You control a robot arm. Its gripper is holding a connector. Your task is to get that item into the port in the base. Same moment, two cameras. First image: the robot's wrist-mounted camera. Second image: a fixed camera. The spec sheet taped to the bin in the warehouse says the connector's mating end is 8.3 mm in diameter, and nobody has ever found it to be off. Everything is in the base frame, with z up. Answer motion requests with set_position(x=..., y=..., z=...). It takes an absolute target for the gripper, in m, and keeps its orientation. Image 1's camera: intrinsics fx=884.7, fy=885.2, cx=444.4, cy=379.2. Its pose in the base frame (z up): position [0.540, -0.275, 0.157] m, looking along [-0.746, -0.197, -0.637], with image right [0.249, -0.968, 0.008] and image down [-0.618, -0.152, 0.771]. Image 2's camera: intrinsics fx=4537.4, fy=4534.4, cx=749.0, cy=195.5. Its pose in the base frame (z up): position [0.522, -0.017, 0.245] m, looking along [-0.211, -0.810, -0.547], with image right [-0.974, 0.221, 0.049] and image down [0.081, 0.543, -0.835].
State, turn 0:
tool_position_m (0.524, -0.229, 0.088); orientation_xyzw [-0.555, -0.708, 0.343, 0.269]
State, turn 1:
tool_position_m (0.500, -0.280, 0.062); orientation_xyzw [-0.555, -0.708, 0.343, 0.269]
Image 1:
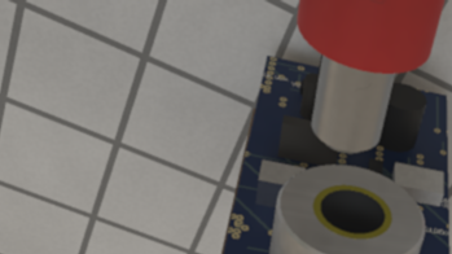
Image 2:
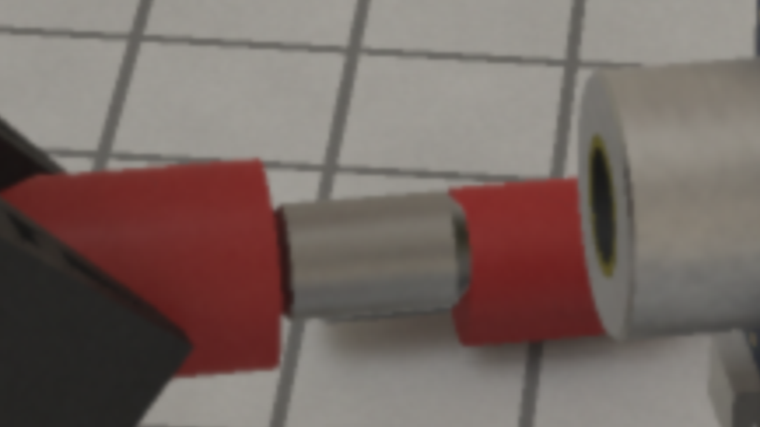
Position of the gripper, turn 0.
(0.524, -0.229, 0.088)
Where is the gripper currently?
(0.500, -0.280, 0.062)
